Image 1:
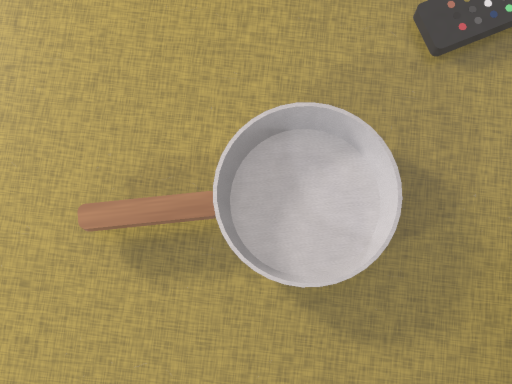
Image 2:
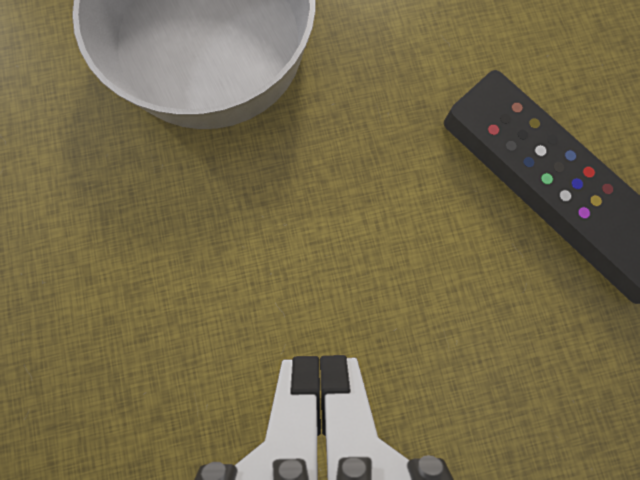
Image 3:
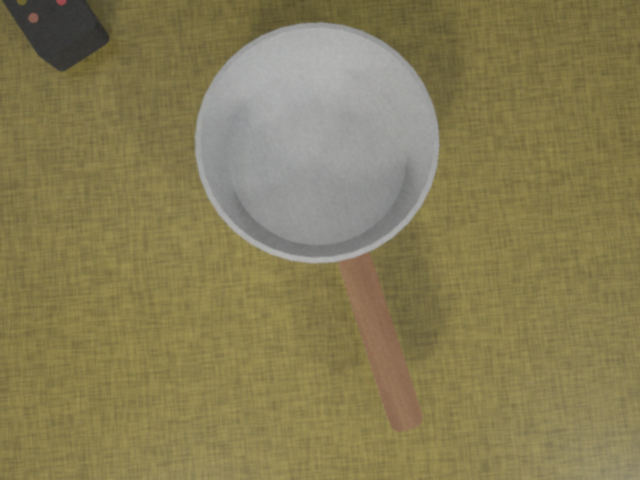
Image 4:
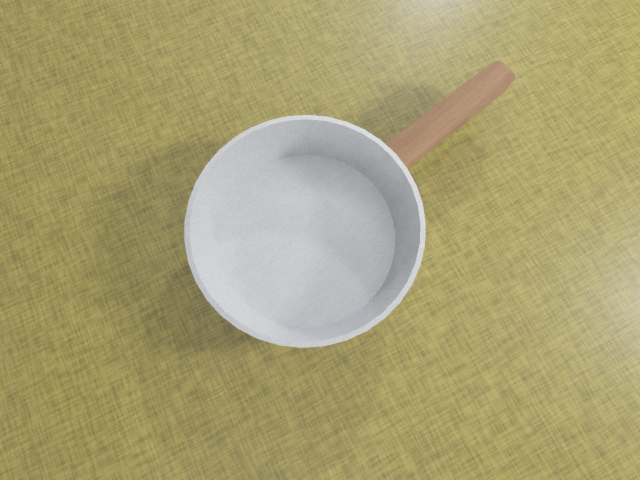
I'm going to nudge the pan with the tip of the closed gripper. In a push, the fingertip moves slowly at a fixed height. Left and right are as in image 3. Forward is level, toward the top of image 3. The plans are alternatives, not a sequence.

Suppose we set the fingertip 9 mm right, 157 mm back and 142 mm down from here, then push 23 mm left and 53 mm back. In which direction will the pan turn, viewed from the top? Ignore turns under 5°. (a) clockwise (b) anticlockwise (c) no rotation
b

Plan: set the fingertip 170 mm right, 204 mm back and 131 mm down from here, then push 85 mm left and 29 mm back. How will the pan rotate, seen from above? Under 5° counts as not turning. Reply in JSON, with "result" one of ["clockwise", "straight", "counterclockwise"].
{"result": "straight"}

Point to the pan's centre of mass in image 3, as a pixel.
(320, 162)

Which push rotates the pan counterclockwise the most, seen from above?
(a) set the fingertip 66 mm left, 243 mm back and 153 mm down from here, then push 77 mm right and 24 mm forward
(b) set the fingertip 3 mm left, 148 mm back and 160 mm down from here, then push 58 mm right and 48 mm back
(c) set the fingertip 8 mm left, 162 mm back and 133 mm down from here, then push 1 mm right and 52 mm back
(c)

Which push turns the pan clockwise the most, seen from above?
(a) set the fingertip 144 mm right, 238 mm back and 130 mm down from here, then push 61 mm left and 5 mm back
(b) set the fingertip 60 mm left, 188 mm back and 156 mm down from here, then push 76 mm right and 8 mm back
(b)
